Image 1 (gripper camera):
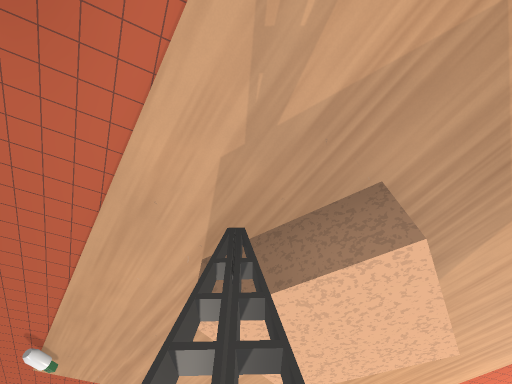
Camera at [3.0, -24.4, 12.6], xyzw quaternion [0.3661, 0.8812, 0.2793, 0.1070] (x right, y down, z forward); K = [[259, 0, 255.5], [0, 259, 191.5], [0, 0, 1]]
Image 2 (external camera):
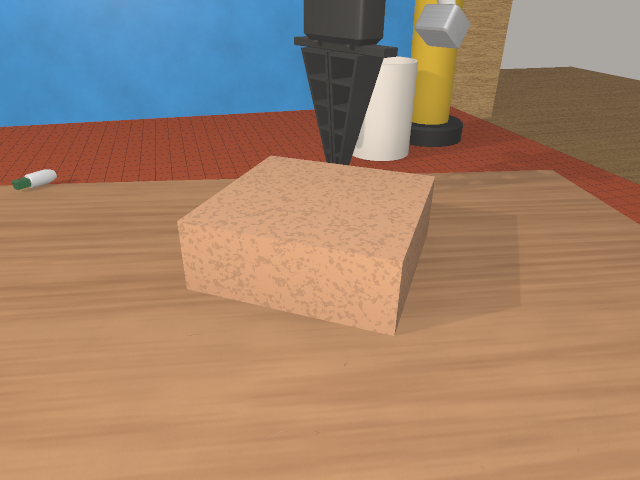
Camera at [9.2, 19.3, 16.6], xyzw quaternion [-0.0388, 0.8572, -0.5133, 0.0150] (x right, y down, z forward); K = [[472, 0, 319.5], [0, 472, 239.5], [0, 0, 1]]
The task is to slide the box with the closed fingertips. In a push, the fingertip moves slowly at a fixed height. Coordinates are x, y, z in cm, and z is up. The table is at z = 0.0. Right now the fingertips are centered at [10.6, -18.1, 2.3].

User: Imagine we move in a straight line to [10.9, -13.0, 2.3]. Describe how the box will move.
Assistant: It slides along with almost no turn.

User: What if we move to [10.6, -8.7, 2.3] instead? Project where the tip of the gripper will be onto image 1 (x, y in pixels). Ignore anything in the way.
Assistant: [336, 302]
